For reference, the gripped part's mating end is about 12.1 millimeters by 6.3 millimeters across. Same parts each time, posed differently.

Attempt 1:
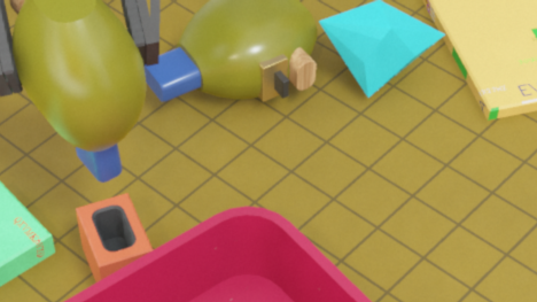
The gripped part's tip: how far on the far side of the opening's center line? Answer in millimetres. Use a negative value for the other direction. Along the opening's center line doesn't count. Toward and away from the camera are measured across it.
+6.7

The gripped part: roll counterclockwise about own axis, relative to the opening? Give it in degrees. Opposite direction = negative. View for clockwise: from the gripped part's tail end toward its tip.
+13

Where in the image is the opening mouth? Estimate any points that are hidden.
(113, 228)

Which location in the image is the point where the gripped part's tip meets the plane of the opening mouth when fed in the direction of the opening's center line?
(106, 207)

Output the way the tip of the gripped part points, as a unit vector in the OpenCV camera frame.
[0.10, 0.59, 0.80]

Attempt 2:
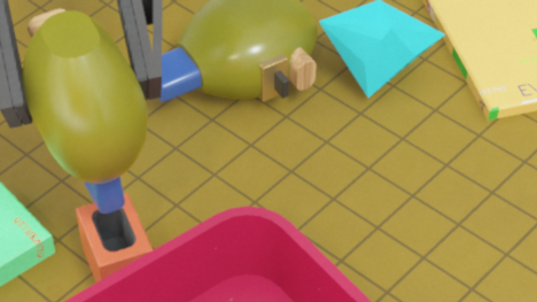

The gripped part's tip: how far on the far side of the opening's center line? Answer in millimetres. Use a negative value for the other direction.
+3.0

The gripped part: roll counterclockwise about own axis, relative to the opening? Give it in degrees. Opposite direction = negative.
+4

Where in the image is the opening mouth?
(113, 228)

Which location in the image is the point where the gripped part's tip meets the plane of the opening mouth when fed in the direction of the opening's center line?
(108, 218)

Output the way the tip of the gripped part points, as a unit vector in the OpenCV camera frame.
[0.11, 0.61, 0.79]

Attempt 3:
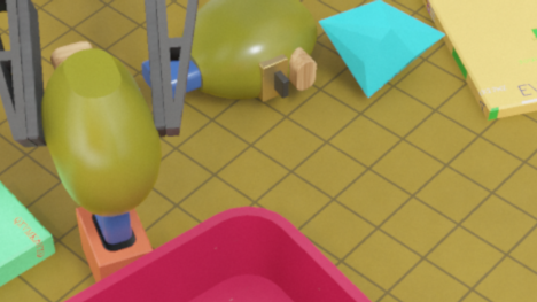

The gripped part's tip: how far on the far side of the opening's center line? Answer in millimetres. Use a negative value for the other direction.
-0.1

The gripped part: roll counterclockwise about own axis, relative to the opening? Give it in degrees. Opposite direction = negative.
0

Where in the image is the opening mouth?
(113, 228)

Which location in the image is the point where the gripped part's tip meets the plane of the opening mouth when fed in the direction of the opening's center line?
(113, 228)

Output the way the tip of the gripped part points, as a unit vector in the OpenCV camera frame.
[0.05, 0.60, 0.80]

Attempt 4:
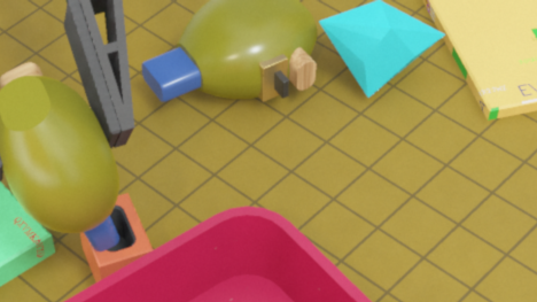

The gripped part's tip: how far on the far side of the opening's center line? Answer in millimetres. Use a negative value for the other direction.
-0.9

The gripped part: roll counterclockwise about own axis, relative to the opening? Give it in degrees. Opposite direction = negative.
0

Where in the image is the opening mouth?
(113, 228)

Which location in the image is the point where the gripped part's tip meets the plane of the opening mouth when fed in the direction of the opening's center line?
(101, 232)

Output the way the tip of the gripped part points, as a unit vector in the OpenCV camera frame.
[0.29, 0.50, 0.82]

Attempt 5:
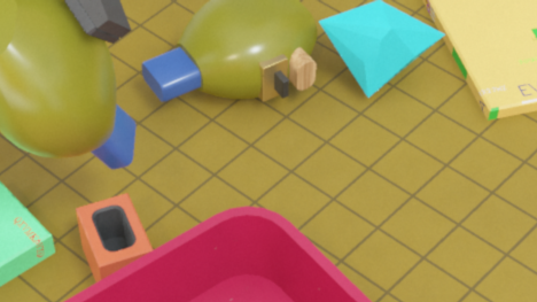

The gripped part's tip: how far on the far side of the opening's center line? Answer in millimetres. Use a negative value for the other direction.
+7.3

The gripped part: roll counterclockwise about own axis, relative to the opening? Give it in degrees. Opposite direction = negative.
-27

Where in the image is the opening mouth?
(113, 228)

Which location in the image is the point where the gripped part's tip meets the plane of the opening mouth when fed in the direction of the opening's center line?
(130, 201)

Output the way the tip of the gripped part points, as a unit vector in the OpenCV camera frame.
[0.50, 0.38, 0.78]

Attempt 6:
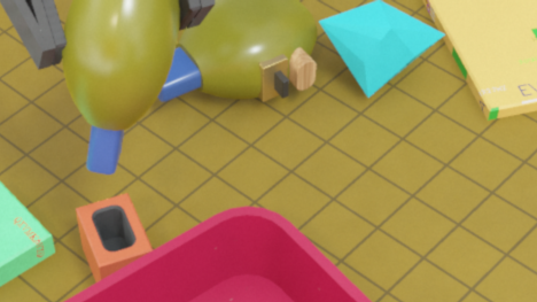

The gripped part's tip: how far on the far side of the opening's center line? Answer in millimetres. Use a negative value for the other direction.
-0.1

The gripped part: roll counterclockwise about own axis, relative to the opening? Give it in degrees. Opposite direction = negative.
-26

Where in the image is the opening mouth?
(113, 228)

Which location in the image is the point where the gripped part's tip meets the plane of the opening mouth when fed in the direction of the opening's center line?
(113, 228)

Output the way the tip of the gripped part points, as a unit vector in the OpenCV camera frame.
[-0.16, 0.81, 0.57]

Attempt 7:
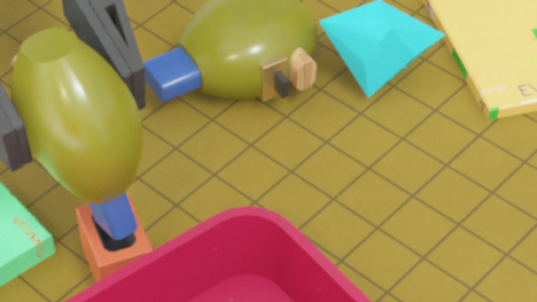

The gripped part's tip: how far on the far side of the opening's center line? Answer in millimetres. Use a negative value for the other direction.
-5.0

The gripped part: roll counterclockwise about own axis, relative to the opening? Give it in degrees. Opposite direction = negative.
+12

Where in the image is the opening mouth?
(113, 228)

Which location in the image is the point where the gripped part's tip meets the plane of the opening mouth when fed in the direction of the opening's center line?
(119, 244)

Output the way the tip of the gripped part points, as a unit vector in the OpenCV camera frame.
[0.26, 0.73, 0.63]

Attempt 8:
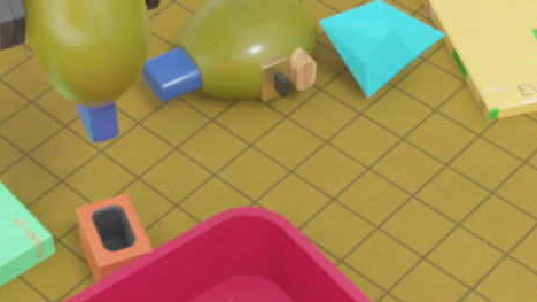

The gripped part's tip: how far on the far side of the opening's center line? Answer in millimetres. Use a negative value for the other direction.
0.0

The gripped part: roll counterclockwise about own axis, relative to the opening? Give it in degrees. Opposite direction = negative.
0

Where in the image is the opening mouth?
(113, 228)

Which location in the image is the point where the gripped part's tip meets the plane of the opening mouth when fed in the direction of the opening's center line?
(113, 228)

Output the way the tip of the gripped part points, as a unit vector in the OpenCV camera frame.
[0.06, 0.60, 0.80]
